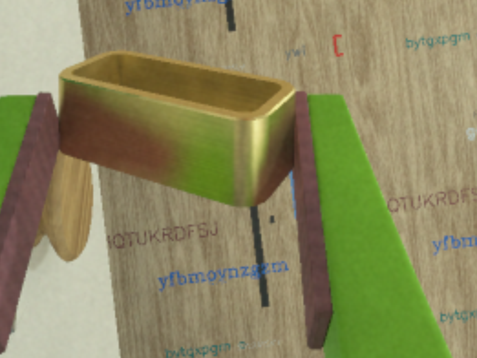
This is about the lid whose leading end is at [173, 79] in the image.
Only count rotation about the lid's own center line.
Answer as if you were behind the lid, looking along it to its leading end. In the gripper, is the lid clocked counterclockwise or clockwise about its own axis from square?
Counterclockwise
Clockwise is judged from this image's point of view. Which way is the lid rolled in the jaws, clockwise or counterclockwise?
Clockwise
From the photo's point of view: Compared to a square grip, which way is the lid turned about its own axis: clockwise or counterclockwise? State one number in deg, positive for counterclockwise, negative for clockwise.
-28
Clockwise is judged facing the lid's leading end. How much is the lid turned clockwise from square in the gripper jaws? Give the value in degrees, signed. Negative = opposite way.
28
